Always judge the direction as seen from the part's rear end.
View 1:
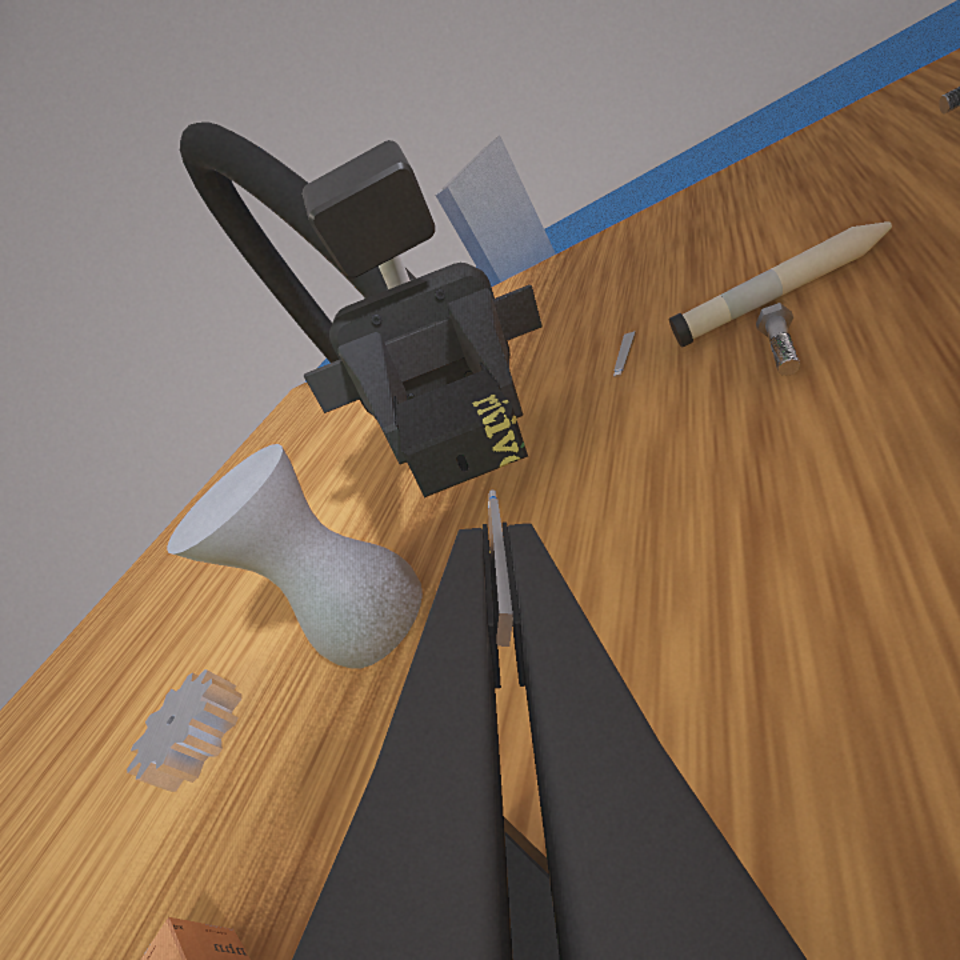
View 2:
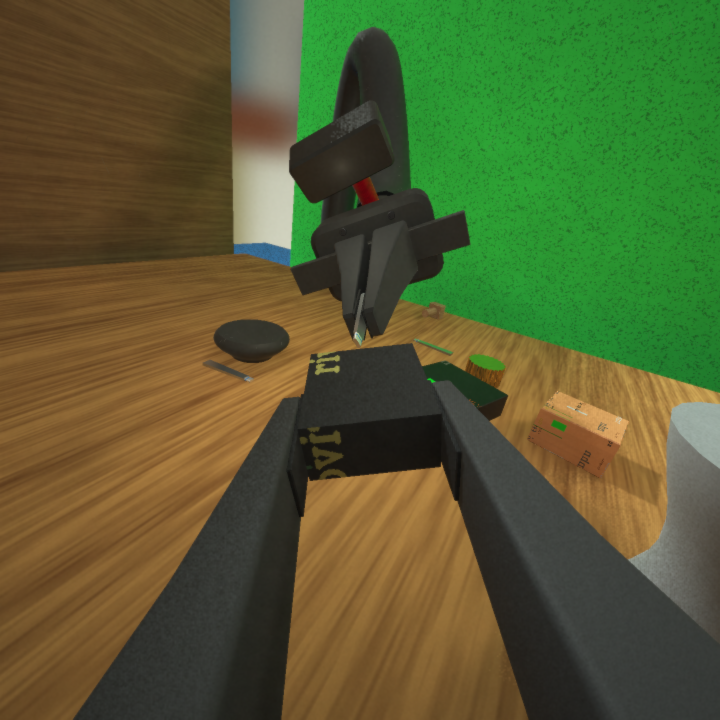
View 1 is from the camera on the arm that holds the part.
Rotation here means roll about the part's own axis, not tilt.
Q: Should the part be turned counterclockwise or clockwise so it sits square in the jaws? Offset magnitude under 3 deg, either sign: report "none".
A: Counterclockwise
